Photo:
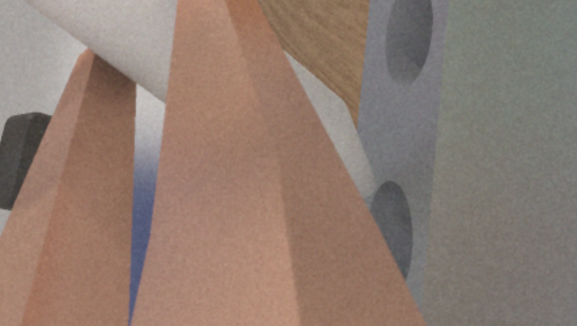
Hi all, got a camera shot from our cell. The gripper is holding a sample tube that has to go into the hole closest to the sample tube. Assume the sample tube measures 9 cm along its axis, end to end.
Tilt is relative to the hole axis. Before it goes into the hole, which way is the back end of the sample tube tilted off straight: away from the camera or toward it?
The back end is tilted 26.6° toward the camera.
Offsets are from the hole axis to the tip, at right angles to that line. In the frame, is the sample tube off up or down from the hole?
up
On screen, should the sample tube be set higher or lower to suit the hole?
lower
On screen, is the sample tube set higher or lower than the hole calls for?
higher
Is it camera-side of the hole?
No.
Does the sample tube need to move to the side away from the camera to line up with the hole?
No
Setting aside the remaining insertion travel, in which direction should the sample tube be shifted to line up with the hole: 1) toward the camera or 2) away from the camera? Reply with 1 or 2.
1
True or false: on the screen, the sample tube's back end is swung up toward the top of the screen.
True
